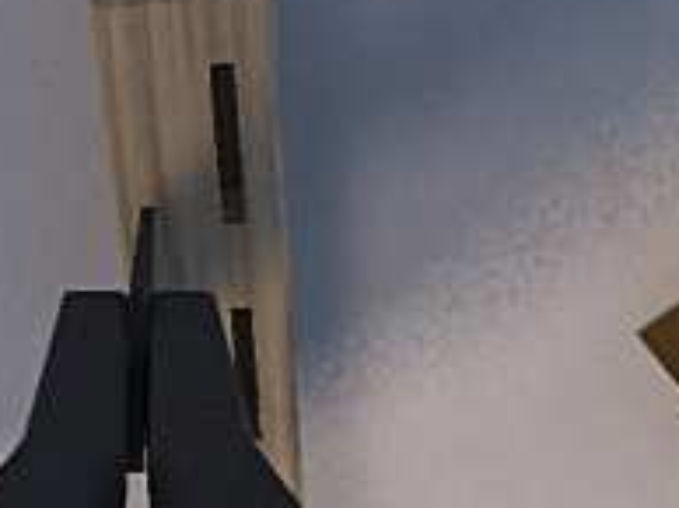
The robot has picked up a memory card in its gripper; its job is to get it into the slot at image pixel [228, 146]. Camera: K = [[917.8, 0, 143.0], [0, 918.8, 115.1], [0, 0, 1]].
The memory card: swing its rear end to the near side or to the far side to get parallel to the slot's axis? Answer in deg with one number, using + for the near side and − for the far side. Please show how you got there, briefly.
If it were straight, the memory card would be seen about 31° from end-on
It's seen about 21° from end-on
Its rear end leans 31 - 21 = 10° to the near side, so its leading end points to the far side
Answer: -10

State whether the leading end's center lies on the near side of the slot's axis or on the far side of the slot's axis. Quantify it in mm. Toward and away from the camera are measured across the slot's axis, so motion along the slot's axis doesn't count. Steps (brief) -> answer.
Leading end at [146, 282], slot at [228, 146]
Gap along the axis ≈ 2.1 mm
Pushed straight in, it lands at [147, 275]
Its miss has a component of 127.2 px to the far side
Scale that way ≈ 5.98 px/mm
Offset = 127.2 / 5.98 = 21.3 mm
Answer: 21.3 mm to the far side

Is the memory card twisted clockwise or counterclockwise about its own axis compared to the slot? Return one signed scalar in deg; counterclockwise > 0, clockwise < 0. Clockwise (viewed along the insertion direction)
-7

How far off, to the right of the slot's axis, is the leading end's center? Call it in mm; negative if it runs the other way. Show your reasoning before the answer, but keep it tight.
Leading end at [146, 282], slot at [228, 146]
Gap along the axis ≈ 2.1 mm
Pushed straight in, it lands at [147, 275]
Its miss has a component of 83.5 px left
Scale that way ≈ 6.65 px/mm
Offset = 83.5 / 6.65 = 12.6 mm
Answer: -12.6

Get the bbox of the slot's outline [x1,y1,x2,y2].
[209, 62, 246, 225]

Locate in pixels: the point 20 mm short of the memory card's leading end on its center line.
[141, 338]

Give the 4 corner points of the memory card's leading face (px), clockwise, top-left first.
[141, 206], [155, 207], [152, 356], [138, 355]

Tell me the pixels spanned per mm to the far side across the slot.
6.3

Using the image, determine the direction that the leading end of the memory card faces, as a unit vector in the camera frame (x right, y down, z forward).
[0.04, -0.19, 0.98]

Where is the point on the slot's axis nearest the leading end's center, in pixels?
[228, 152]
